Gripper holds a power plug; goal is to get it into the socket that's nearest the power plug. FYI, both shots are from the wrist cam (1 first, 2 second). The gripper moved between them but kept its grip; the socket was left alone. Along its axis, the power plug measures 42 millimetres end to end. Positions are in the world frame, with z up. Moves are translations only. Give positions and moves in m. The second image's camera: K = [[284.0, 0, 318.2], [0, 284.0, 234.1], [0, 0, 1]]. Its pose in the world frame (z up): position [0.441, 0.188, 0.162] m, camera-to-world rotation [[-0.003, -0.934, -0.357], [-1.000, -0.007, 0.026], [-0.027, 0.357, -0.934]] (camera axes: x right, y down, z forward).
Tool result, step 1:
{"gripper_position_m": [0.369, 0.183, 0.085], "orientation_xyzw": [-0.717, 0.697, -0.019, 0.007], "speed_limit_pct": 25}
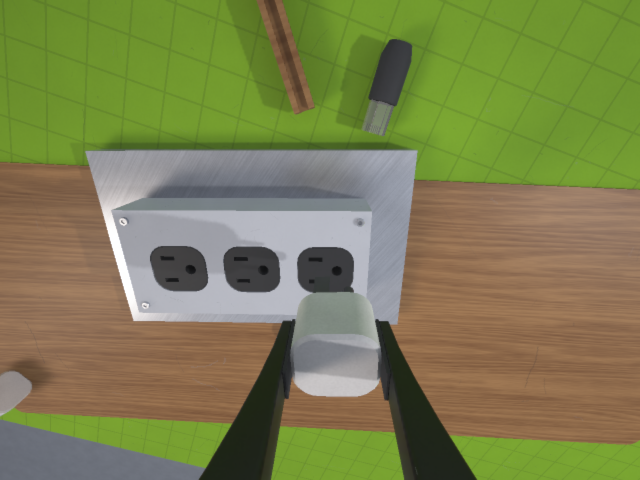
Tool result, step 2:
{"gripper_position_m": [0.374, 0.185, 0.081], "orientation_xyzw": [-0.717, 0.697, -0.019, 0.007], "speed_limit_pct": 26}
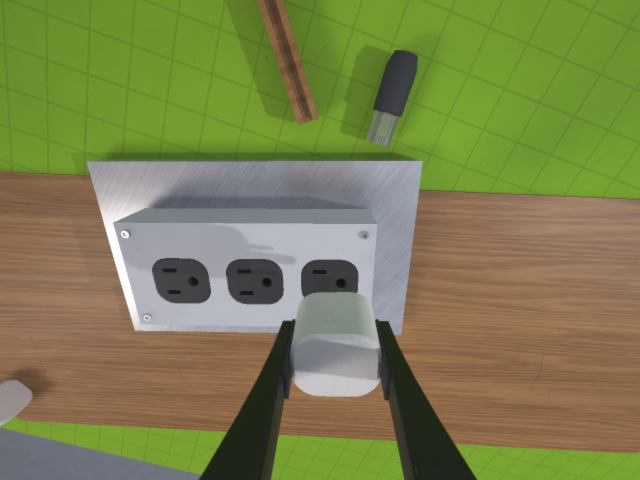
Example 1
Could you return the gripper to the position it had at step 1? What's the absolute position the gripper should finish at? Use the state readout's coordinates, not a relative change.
[0.369, 0.183, 0.085]
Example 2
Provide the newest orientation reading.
[-0.717, 0.697, -0.019, 0.007]
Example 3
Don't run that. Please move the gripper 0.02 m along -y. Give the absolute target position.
[0.374, 0.165, 0.081]
